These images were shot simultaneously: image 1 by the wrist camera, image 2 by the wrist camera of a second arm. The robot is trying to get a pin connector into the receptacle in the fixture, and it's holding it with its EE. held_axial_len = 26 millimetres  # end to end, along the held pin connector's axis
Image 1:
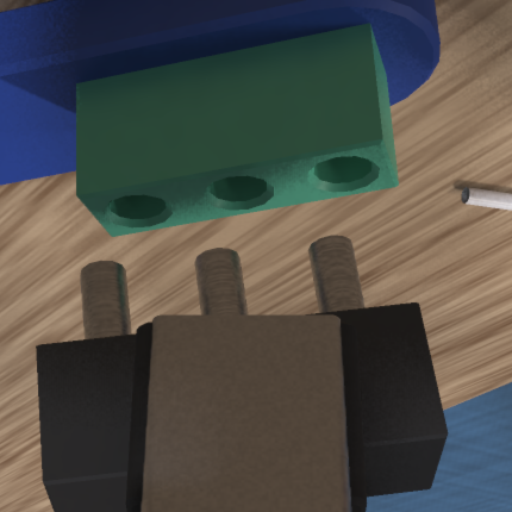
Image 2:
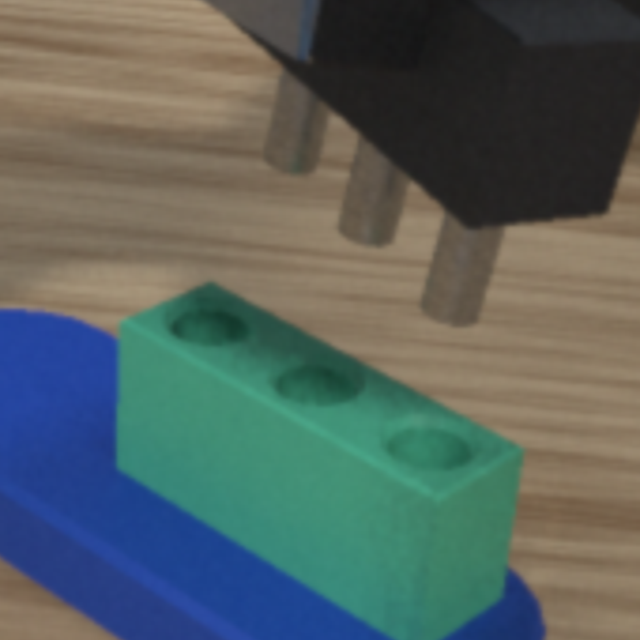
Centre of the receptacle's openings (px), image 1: (238, 193)
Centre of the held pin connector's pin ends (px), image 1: (217, 260)
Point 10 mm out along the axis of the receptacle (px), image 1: (243, 274)
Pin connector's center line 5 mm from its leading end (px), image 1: (222, 300)
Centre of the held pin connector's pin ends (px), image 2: (366, 232)
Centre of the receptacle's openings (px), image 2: (316, 379)
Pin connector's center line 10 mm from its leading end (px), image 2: (394, 120)
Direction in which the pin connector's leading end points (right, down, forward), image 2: [-0.23, 0.82, 0.53]
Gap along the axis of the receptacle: 10.8 mm
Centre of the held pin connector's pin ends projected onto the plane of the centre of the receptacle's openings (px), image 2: (354, 348)
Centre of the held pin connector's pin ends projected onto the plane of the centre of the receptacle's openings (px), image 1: (212, 170)

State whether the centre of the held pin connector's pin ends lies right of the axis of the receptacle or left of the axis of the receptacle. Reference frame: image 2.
Right

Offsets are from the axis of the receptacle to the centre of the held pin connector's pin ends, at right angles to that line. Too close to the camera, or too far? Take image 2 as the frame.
Too far.

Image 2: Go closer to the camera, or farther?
Closer.

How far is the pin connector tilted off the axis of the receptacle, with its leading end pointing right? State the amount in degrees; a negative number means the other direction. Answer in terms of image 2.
-7.9

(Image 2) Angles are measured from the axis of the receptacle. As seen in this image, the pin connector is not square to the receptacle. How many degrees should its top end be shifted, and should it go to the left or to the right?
7.9 degrees, to the left

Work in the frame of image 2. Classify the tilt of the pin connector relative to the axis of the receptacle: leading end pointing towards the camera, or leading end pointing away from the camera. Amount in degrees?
Towards, 0.6 deg

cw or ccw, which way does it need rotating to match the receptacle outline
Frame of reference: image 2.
ccw

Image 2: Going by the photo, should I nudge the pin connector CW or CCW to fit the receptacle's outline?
Nudge it 15.7° CCW.

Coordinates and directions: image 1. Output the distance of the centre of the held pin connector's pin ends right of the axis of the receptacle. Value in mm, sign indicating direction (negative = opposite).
-2.7

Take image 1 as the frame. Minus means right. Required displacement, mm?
-2.7 mm
